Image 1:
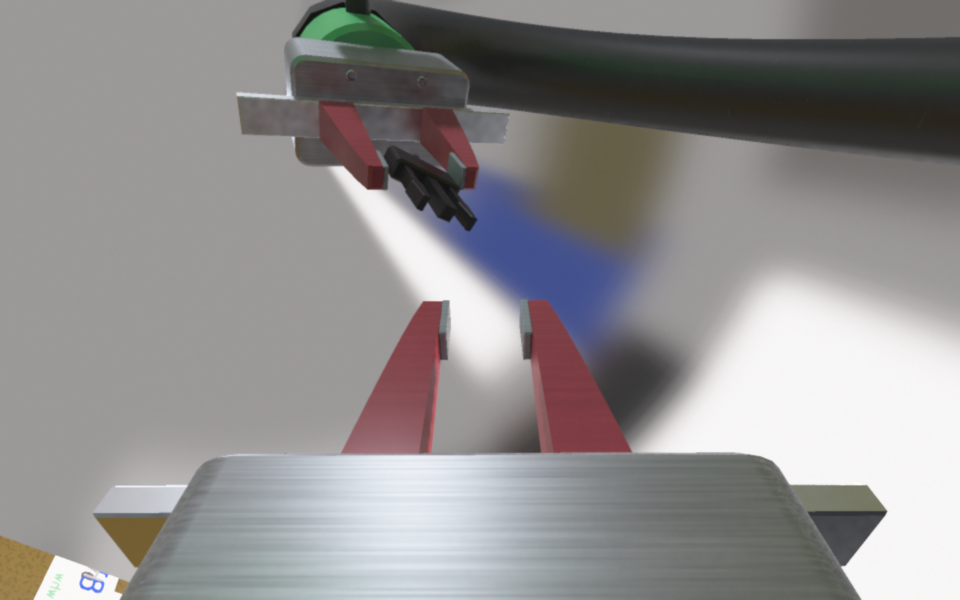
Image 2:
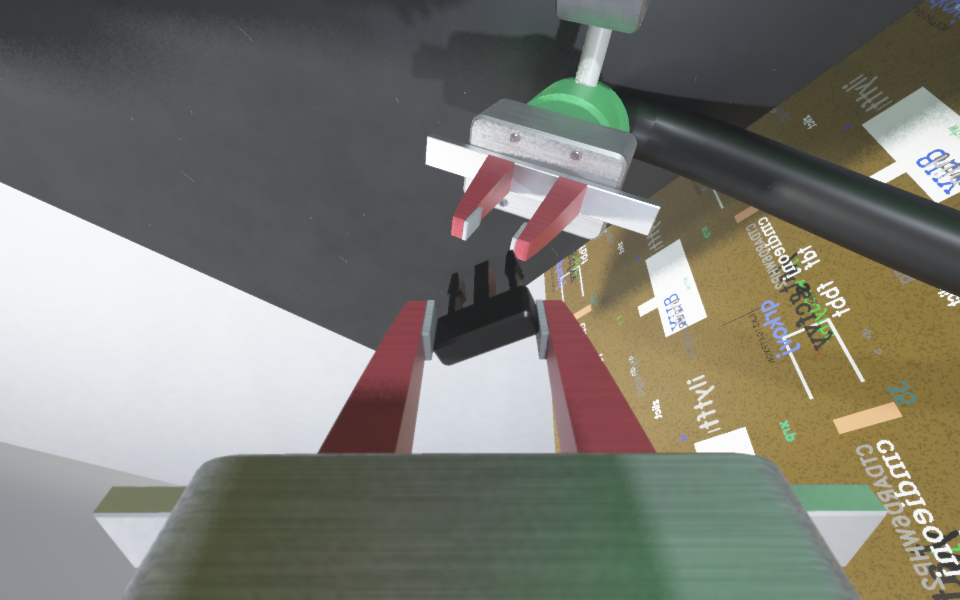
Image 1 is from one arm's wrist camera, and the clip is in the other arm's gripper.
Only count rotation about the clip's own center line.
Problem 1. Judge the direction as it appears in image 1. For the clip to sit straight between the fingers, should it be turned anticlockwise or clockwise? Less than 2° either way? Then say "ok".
anticlockwise
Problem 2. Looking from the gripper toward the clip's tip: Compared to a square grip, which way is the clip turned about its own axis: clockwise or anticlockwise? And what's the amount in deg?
anticlockwise, 25°
